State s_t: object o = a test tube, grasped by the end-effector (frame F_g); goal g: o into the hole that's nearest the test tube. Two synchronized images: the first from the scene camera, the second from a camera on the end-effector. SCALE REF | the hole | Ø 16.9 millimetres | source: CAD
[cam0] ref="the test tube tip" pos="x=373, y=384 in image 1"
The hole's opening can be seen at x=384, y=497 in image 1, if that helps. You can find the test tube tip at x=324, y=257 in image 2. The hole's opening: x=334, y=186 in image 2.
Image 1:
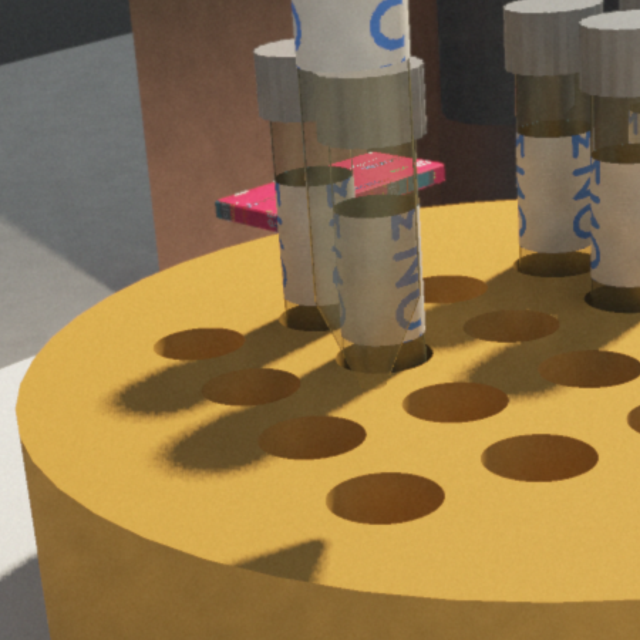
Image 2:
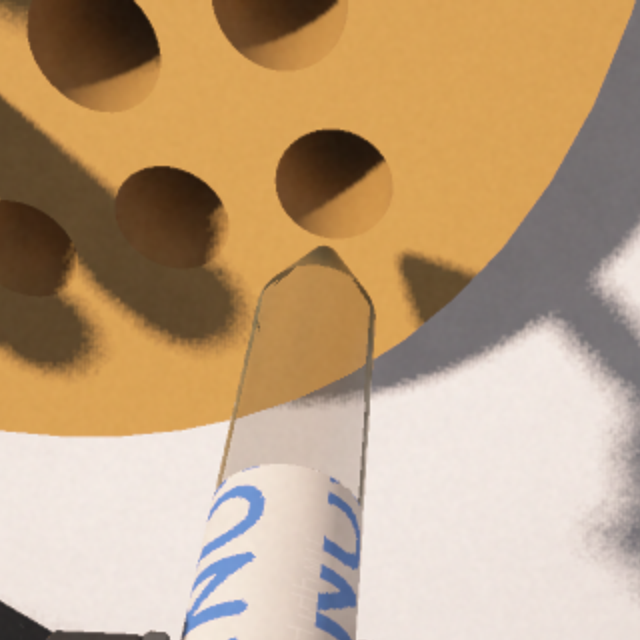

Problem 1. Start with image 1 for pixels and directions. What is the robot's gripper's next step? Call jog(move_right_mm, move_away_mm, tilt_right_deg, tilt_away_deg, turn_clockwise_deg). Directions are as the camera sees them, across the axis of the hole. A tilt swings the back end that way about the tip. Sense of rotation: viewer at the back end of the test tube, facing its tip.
jog(0.7, 0.1, 0, 0, 0)
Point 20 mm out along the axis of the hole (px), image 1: x=377, y=365
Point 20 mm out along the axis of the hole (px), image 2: x=322, y=264
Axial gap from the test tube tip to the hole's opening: 17 mm
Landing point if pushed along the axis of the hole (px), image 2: x=334, y=191
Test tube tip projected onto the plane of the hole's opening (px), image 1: x=380, y=498
